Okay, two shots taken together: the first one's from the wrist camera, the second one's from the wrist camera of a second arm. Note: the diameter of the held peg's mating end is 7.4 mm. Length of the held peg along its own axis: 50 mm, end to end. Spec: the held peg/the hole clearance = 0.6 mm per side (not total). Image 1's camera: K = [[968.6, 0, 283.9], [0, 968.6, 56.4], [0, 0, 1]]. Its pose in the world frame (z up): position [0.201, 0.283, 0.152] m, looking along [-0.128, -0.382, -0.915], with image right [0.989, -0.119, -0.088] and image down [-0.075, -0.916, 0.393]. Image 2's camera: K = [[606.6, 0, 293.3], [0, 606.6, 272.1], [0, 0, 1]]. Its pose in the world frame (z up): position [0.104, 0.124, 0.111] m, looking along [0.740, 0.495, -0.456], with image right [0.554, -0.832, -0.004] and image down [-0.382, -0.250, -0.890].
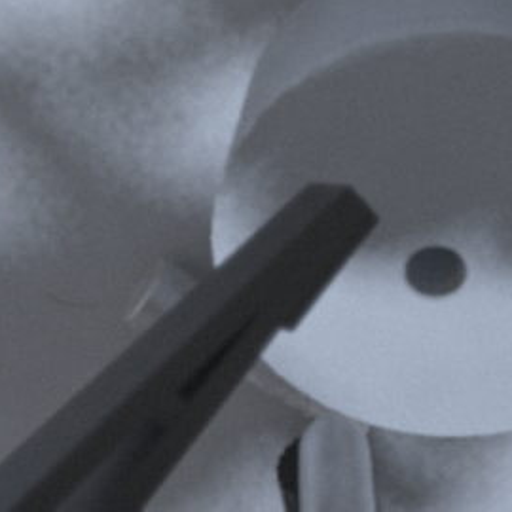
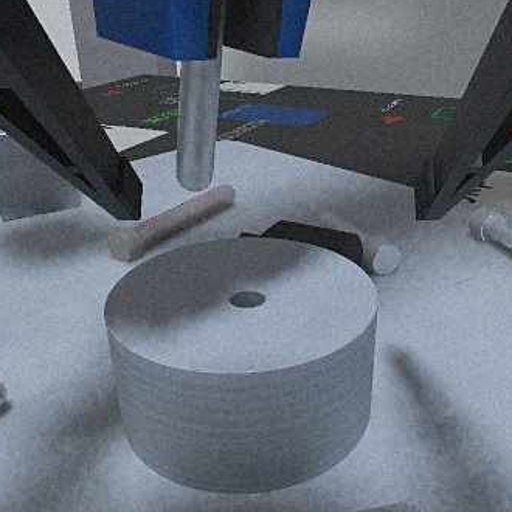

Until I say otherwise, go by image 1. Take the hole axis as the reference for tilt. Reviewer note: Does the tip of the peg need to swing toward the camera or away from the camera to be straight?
The tip needs to swing 6° away from the camera.
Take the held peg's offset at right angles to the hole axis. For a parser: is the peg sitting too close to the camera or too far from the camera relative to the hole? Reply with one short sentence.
It is too close to the camera.
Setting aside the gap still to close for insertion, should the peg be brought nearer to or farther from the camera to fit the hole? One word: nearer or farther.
farther
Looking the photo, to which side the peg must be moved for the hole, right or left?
Right
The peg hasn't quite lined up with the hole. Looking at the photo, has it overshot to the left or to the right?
It has overshot to the left.
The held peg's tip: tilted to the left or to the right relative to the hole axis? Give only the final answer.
left
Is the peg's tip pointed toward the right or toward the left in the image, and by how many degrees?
Toward the left, 5°
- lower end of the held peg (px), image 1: (332, 424)
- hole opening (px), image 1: (436, 273)
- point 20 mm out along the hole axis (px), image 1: (445, 374)
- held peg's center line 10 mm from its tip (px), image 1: (337, 506)
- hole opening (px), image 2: (247, 298)
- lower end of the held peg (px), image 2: (193, 190)
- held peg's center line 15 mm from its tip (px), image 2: (197, 116)
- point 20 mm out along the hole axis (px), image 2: (244, 220)
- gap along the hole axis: 30.2 mm
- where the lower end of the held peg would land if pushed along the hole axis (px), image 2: (204, 318)
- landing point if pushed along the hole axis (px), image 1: (342, 261)
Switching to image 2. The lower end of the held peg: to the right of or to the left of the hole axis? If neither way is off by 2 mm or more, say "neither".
left
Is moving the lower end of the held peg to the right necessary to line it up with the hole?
yes
